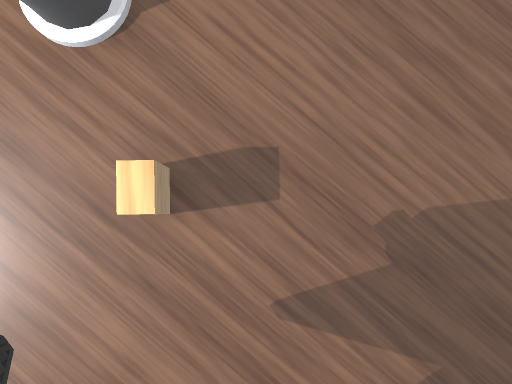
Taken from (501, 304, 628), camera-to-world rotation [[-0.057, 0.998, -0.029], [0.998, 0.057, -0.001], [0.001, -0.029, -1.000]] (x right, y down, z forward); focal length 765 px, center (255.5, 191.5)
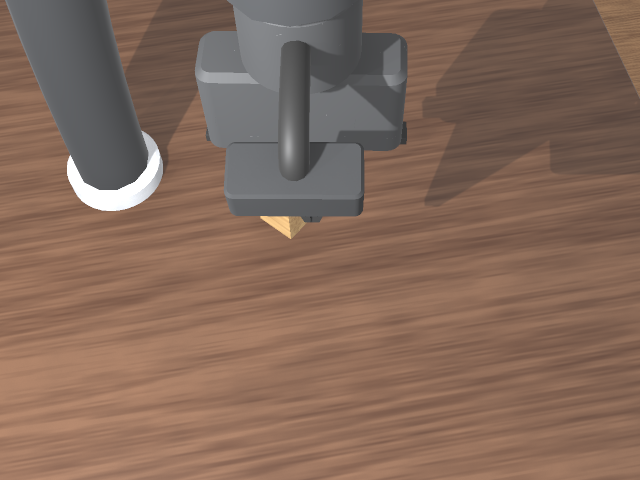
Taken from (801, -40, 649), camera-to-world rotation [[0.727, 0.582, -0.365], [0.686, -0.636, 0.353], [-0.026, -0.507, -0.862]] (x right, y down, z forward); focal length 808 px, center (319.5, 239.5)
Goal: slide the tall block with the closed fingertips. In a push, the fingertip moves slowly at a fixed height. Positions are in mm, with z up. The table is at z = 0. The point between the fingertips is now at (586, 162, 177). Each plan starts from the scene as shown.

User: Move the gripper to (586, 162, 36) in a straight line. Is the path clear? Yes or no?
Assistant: Yes

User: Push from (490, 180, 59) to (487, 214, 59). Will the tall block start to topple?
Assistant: Yes

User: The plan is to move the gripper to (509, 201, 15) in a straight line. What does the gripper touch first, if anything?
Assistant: The tall block
